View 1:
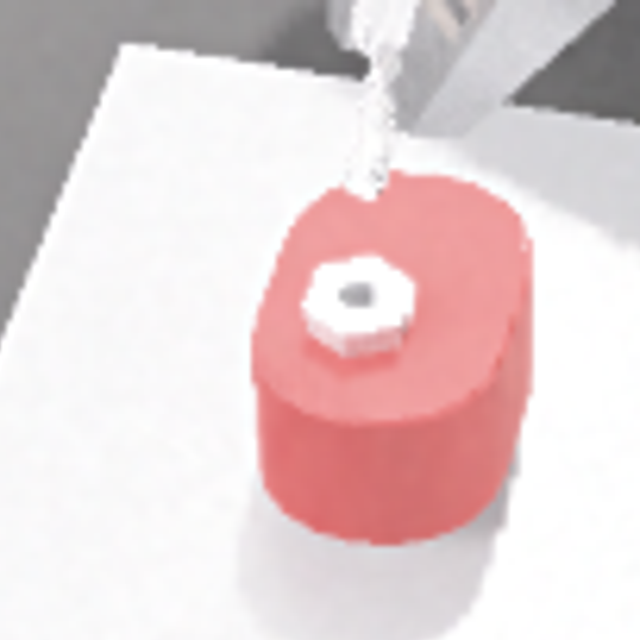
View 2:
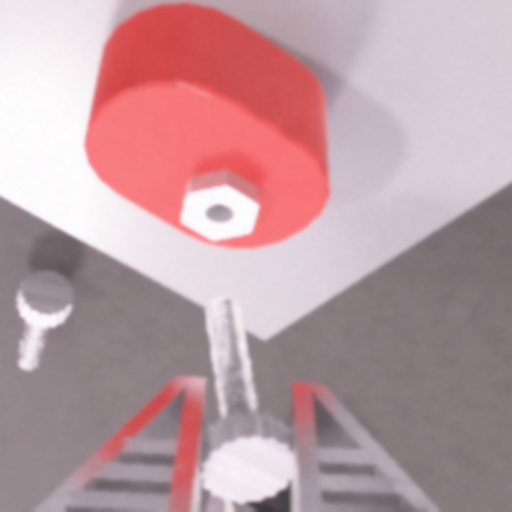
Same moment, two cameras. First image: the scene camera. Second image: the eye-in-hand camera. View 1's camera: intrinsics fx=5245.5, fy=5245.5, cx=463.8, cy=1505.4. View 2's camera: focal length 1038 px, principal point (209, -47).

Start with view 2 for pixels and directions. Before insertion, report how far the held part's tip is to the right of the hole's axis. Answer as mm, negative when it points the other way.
1.0
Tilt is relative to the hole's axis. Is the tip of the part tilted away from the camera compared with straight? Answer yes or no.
yes
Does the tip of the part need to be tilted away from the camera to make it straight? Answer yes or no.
no
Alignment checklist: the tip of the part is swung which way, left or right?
left
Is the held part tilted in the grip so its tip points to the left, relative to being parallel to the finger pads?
yes
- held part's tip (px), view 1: (364, 181)
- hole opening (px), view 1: (359, 295)
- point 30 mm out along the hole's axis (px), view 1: (349, 39)
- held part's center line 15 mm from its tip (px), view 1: (396, 63)
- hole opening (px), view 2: (219, 213)
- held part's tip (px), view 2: (222, 307)
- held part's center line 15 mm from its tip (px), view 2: (240, 414)
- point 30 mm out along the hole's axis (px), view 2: (206, 436)
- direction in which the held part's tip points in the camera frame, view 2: [-0.11, -0.45, 0.89]
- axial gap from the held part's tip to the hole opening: 14.4 mm
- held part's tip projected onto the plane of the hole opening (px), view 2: (227, 211)
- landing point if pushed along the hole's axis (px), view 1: (368, 300)
